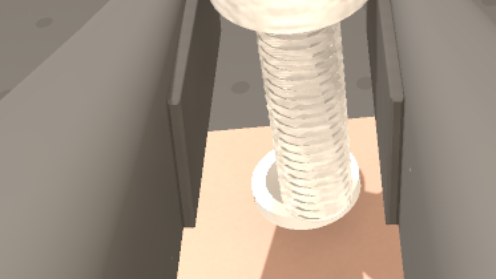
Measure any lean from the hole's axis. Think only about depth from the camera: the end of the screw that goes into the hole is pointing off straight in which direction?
Away from the camera
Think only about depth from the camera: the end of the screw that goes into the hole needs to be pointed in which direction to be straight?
Toward the camera
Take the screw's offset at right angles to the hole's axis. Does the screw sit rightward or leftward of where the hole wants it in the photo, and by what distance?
Rightward, 1 mm
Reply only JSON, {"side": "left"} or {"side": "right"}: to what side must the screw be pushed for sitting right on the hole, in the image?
{"side": "left"}
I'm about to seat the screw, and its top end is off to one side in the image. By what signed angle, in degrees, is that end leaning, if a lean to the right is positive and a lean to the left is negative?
3°
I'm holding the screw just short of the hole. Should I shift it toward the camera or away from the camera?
I should shift it away from the camera.
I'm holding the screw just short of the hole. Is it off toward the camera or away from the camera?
It's off toward the camera.
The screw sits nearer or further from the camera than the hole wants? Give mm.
Nearer, 4 mm.
